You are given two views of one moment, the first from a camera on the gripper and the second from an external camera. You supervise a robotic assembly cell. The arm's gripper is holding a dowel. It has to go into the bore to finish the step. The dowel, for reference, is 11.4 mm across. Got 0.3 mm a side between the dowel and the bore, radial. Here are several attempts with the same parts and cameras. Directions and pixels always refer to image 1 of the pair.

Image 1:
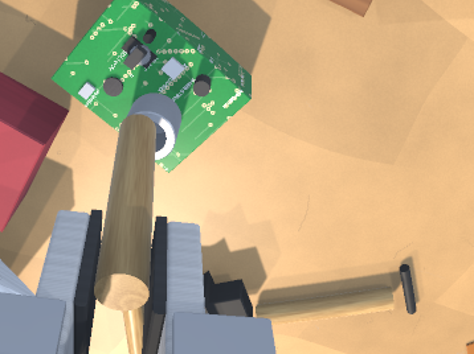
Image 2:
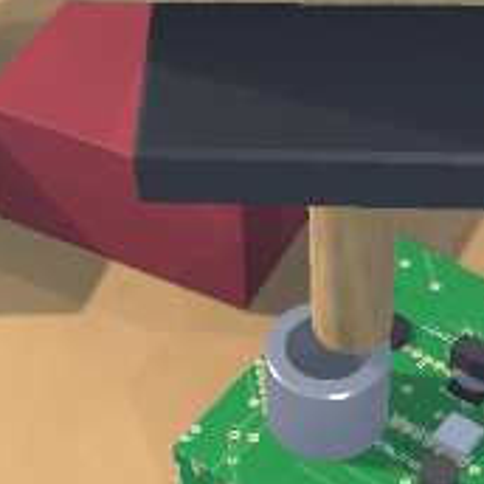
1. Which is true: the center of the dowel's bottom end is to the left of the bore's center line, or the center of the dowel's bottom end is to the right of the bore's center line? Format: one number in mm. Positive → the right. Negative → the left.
-3.7
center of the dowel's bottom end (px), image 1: [137, 130]

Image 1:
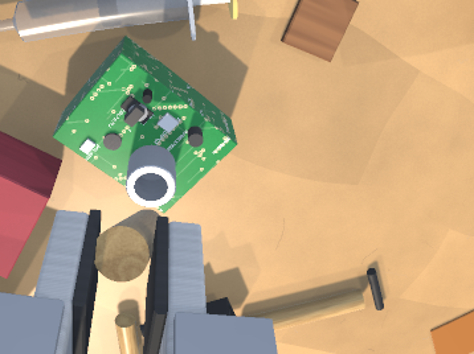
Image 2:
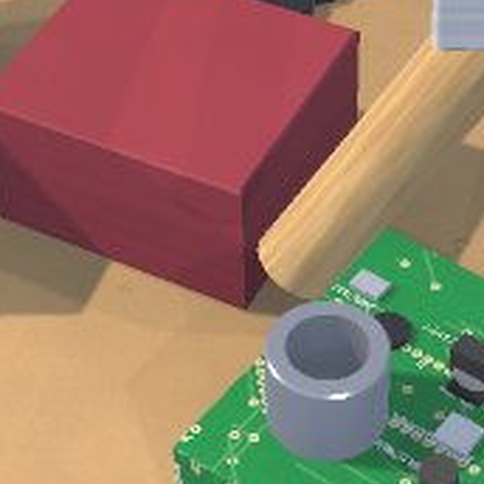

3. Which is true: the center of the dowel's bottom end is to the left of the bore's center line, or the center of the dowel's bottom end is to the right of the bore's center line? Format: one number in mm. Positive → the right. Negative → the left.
-0.7

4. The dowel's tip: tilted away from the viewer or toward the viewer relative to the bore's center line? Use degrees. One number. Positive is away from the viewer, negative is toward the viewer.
33
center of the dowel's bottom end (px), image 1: [146, 226]

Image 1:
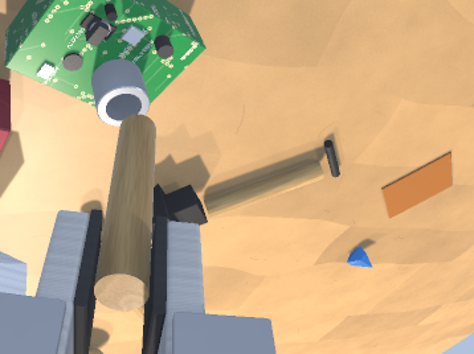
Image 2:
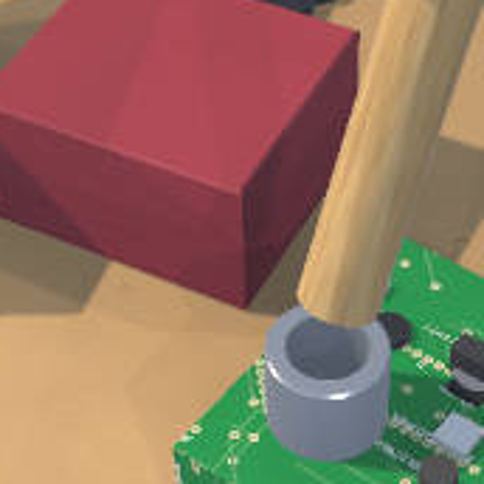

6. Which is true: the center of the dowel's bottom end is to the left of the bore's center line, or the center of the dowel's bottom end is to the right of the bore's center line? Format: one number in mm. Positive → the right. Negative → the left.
2.5

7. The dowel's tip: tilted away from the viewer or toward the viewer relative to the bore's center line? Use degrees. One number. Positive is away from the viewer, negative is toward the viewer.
18
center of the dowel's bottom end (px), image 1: [137, 130]
